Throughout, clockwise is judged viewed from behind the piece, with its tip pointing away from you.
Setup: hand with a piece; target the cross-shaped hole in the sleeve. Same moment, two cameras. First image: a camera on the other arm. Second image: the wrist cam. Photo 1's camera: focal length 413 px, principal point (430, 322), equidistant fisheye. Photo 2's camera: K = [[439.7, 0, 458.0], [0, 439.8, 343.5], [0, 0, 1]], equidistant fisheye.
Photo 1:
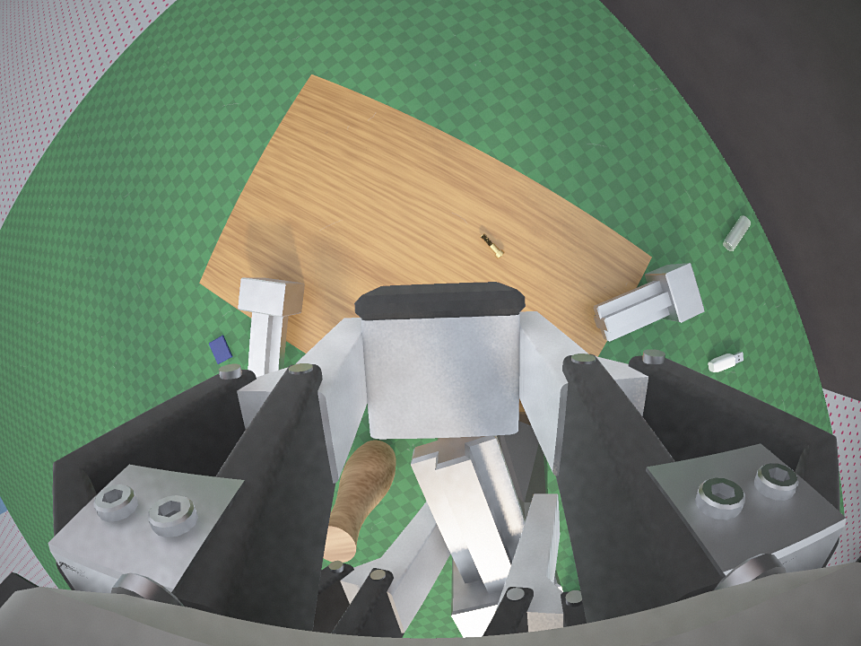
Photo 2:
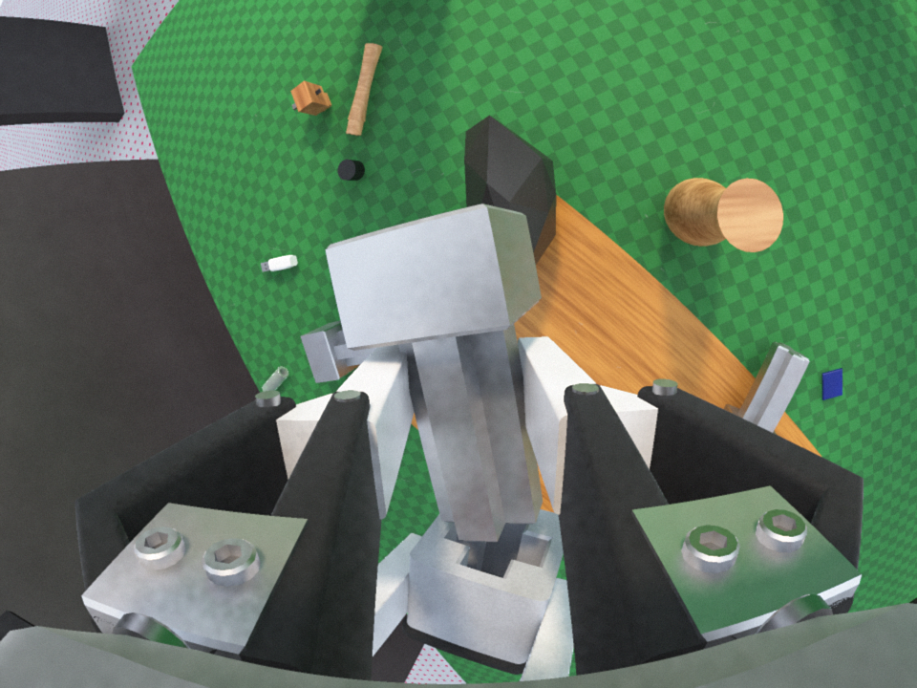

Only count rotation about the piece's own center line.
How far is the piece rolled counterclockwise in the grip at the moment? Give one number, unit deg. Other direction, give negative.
-20

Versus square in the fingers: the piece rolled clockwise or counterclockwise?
clockwise

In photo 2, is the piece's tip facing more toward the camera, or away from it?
away
